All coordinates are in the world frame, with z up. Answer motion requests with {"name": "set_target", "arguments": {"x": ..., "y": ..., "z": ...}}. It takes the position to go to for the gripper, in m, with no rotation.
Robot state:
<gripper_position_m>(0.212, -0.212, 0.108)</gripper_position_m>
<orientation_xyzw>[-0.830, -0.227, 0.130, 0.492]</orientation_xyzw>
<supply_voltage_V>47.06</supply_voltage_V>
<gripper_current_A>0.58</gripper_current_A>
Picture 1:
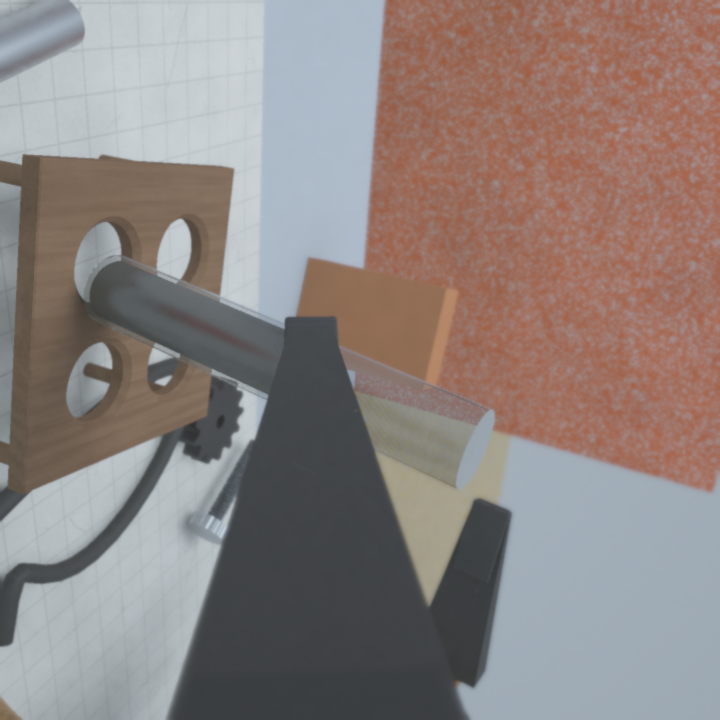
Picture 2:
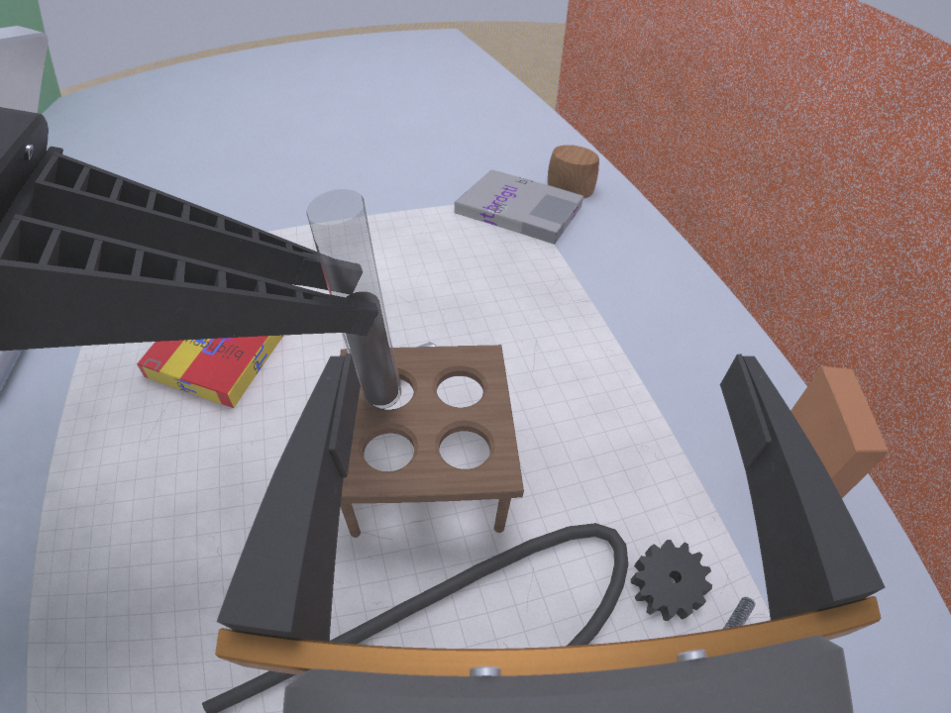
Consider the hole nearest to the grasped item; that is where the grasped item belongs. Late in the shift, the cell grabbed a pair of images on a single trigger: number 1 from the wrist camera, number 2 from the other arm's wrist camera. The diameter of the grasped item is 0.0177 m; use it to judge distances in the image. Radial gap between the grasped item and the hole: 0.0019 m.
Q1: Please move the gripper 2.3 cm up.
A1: {"name": "set_target", "arguments": {"x": 0.212, "y": -0.212, "z": 0.131}}
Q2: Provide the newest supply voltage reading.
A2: 47.06 V
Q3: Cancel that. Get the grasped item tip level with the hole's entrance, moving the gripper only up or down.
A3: {"name": "set_target", "arguments": {"x": 0.212, "y": -0.212, "z": 0.106}}
